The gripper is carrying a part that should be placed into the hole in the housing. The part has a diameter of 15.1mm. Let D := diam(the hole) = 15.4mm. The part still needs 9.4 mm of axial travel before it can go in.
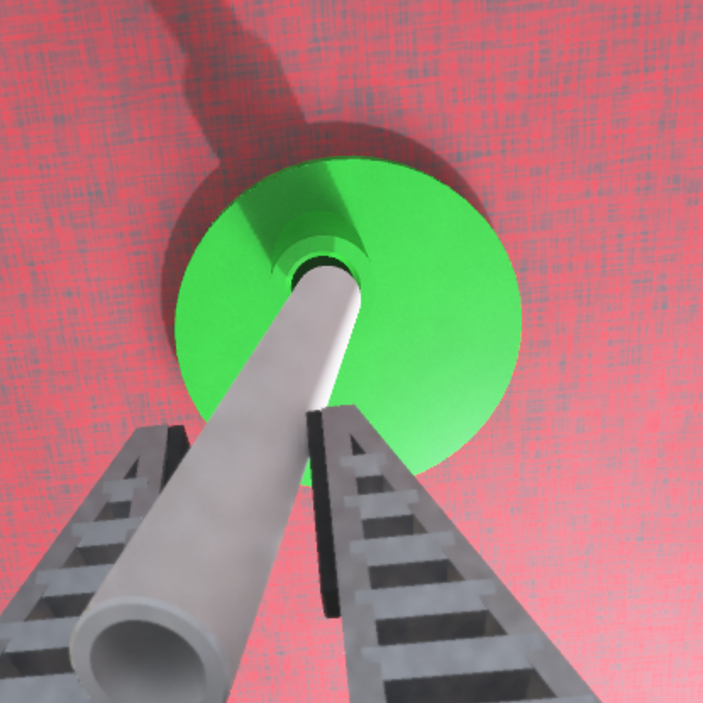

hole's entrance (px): (322, 288)
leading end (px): (327, 298)
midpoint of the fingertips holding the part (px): (247, 429)
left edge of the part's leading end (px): (295, 296)
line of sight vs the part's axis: 17.4°
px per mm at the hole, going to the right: 4.2
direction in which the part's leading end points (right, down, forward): [0.20, -0.36, 0.91]
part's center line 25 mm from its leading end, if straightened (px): (332, 331)
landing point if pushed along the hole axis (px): (326, 288)
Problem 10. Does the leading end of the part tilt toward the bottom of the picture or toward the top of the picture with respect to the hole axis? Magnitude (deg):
0.9° up
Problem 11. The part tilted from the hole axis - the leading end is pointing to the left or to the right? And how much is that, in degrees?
9.7° right
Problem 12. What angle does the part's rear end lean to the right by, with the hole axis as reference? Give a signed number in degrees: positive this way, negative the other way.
-9.7
